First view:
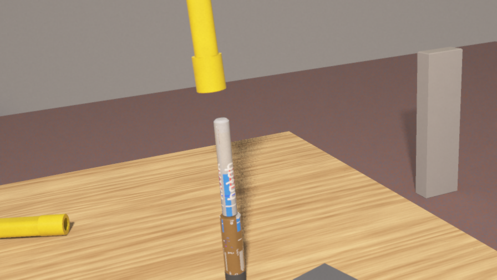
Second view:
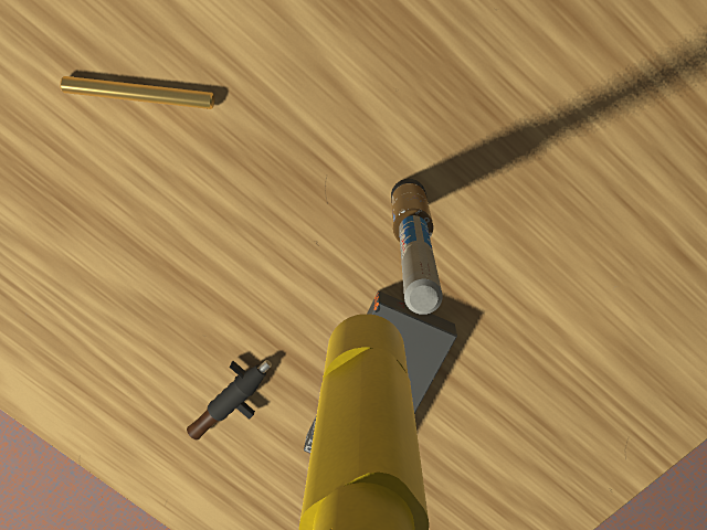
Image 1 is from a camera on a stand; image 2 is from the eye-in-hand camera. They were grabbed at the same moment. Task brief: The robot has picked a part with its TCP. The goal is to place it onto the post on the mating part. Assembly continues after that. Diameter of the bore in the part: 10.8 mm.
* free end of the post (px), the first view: [221, 119]
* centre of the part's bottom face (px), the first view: [211, 90]
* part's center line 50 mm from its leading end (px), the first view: [199, 4]
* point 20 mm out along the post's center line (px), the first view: [218, 88]
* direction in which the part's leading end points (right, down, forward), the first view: [0.13, 0.96, 0.25]
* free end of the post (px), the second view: [423, 298]
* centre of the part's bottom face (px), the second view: [366, 349]
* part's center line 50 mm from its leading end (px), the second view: [364, 464]
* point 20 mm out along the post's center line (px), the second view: [428, 330]
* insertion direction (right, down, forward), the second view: [0.04, -0.32, 0.95]
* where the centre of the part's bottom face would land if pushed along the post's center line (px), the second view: [368, 312]
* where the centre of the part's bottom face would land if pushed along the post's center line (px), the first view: [215, 125]

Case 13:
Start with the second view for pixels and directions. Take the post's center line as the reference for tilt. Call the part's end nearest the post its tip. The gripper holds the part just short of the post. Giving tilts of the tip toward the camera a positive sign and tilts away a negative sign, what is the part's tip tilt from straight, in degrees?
-4°

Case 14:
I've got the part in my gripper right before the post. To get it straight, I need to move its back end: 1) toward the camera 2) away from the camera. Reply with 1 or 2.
2

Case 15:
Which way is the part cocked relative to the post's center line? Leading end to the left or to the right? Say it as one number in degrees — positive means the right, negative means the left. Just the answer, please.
-1

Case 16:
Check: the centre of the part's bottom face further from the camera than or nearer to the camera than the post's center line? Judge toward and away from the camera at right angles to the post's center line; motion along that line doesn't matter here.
further

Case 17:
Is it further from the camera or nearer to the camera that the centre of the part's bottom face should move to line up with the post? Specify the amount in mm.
nearer, 3.3 mm

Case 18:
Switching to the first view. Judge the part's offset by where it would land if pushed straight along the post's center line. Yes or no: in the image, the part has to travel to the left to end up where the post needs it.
No

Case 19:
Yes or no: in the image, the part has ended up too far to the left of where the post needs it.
Yes
